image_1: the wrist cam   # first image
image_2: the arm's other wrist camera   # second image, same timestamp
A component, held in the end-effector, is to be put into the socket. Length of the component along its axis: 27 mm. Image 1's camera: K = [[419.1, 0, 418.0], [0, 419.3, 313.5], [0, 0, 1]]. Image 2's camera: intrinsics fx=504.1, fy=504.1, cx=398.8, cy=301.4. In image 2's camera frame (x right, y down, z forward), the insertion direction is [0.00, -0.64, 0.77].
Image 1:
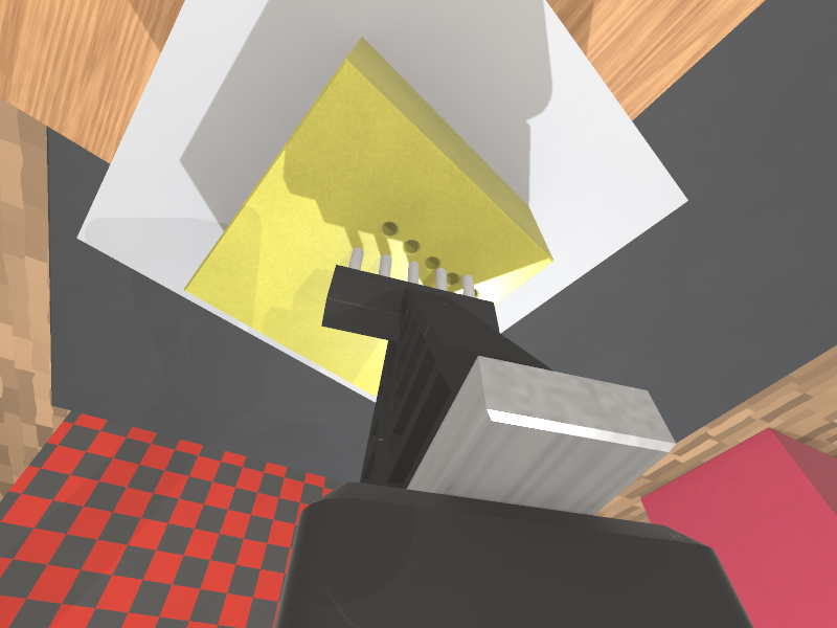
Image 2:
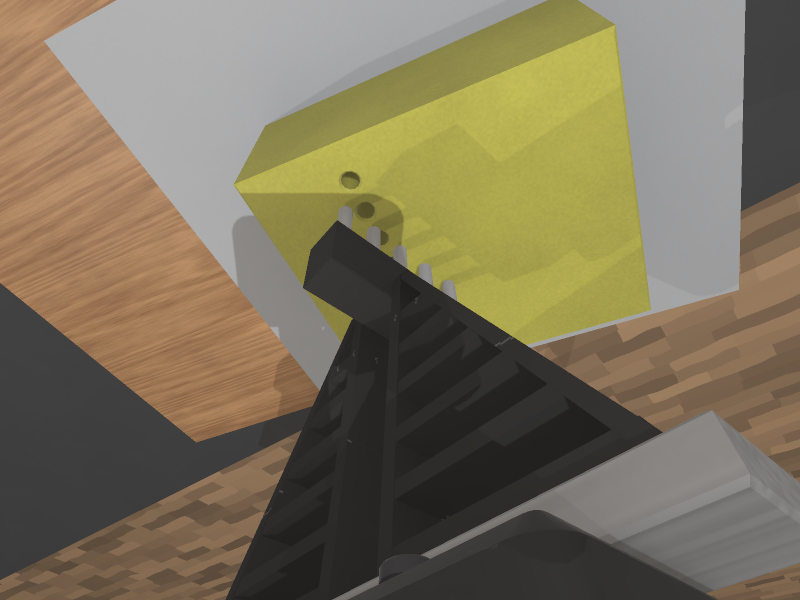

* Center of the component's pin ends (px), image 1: [413, 265]
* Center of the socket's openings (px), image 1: [432, 264]
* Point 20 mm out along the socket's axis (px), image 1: [434, 308]
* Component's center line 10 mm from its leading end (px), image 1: [413, 287]
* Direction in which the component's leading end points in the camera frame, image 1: [0.01, -0.65, 0.76]
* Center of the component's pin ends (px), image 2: [399, 250]
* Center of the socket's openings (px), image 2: [380, 239]
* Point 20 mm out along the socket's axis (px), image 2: [377, 292]
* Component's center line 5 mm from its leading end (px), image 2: [400, 262]
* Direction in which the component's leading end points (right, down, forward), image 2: [-0.02, -0.63, 0.77]
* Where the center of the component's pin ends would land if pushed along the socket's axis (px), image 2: [399, 247]
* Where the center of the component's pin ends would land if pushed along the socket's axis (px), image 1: [413, 263]
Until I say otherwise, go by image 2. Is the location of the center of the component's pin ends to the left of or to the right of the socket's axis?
Right
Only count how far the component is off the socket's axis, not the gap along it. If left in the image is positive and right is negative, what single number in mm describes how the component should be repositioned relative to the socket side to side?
+4.7 mm
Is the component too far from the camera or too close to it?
Too far from the camera, by 2.3 mm.
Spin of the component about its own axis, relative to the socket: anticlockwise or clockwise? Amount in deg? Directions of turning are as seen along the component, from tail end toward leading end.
Anticlockwise, 26.6 degrees
